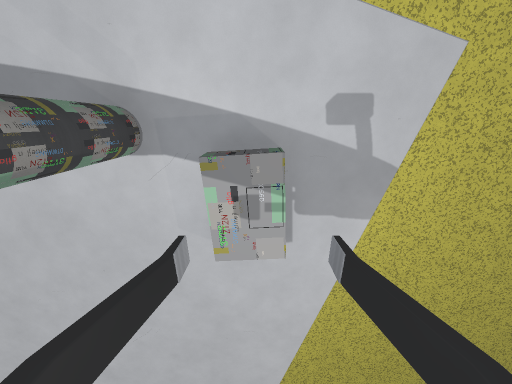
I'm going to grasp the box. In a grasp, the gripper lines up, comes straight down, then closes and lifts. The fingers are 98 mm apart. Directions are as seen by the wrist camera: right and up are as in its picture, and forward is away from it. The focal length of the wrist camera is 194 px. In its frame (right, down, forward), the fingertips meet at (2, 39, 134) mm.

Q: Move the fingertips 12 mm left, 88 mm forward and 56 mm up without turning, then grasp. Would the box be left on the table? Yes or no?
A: No

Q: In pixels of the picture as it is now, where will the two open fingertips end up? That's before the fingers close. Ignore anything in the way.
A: (204, 177) and (290, 177)

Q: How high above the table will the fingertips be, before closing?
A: 10 mm
